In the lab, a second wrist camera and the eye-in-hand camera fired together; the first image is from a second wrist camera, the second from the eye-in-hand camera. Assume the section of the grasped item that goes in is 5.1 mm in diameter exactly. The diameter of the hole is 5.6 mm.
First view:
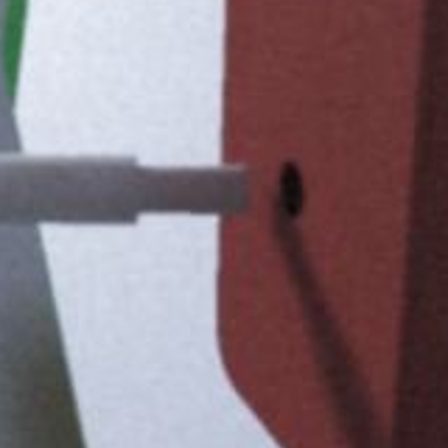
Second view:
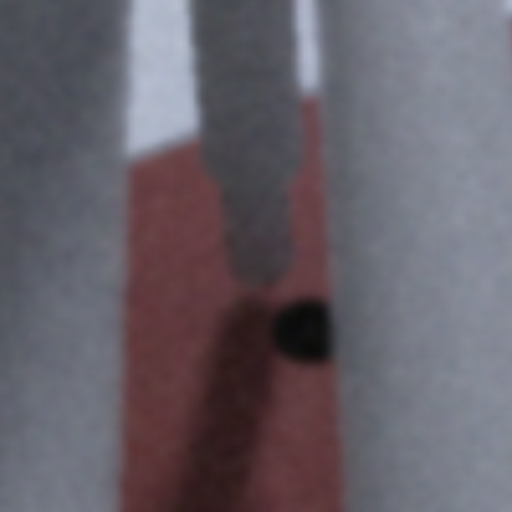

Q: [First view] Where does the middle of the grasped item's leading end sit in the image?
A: (244, 190)
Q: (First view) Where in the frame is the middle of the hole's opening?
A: (291, 189)
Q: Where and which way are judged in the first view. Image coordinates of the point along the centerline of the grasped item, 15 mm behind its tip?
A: (89, 189)
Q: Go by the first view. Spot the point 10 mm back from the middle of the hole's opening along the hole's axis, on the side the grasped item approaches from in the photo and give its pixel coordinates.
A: (184, 195)
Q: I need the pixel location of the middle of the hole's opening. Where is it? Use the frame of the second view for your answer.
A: (310, 331)
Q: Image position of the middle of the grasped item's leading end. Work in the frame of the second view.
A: (259, 262)
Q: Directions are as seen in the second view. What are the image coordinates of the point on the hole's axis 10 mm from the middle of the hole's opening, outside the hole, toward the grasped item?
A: (308, 244)
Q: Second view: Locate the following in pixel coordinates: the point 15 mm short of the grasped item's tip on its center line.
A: (249, 107)
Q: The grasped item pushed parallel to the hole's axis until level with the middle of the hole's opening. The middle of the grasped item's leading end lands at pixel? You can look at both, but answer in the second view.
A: (260, 282)
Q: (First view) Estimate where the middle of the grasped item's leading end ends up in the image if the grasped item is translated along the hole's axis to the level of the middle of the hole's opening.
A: (269, 189)
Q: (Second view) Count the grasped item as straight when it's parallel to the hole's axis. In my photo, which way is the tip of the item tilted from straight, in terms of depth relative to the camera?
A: Toward the camera
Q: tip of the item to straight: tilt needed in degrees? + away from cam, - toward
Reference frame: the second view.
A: +7°
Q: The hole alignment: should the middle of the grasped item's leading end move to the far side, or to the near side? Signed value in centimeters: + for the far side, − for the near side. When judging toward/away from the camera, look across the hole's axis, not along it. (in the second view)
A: -0.41
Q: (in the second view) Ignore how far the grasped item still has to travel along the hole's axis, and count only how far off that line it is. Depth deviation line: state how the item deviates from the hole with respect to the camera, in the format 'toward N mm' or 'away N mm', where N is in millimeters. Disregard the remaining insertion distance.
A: away 4.1 mm
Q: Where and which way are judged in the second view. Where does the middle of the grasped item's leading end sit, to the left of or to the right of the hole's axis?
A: left
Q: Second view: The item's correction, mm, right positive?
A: 3.5 mm
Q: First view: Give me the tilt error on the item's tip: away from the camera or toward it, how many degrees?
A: Toward the camera, 6°
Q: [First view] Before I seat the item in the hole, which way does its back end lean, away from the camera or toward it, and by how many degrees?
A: Away from the camera, by 6 degrees.
